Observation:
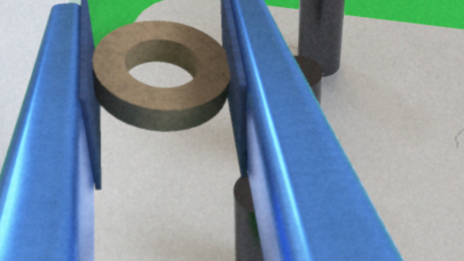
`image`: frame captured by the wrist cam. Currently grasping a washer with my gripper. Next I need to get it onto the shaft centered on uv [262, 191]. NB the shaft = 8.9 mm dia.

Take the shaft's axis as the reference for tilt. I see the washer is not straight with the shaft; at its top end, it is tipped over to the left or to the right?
It is tipped to the right.

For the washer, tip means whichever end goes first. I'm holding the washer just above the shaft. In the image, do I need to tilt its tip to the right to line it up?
Yes

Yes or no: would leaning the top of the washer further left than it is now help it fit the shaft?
yes

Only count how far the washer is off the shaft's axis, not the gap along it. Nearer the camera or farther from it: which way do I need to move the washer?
Farther from it.

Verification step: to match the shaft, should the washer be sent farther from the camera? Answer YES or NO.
YES

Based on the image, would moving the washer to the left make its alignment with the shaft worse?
Yes

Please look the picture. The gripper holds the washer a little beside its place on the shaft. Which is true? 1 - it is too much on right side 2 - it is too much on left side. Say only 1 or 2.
2

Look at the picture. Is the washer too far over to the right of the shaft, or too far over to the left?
left
